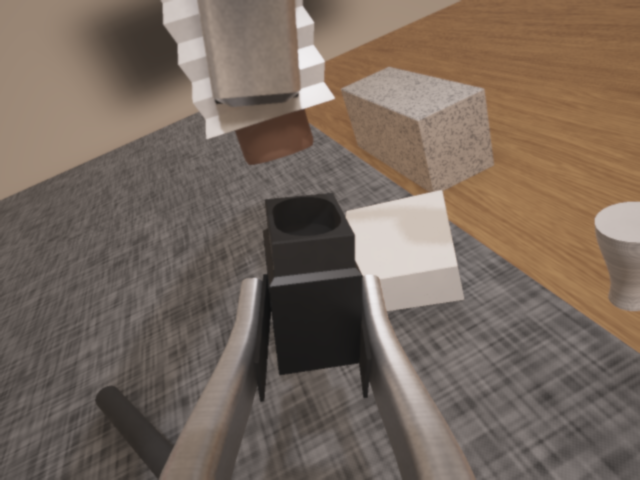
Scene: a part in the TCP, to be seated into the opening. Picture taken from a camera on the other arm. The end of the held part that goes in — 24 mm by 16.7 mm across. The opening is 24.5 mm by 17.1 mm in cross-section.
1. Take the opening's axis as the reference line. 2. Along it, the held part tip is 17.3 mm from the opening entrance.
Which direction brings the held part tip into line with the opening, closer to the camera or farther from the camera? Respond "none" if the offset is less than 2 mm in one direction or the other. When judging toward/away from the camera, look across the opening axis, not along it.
none

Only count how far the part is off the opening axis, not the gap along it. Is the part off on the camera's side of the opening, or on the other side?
the camera's side

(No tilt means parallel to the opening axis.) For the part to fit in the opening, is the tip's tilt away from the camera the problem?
No

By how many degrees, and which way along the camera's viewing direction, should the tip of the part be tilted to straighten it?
11° away from the camera

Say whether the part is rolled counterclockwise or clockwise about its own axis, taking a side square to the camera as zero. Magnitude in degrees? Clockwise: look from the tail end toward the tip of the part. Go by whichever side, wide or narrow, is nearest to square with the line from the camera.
1 degree counterclockwise

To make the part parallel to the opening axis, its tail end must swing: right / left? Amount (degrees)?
14 degrees right

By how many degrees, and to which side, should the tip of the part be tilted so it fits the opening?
14° to the left
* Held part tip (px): [280, 152]
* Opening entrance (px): [305, 214]
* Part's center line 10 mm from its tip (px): [266, 111]
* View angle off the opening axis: 65 degrees
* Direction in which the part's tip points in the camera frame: [0.29, 0.91, 0.30]
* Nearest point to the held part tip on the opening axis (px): [302, 150]
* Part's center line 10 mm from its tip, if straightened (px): [276, 110]
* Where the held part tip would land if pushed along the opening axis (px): [285, 217]
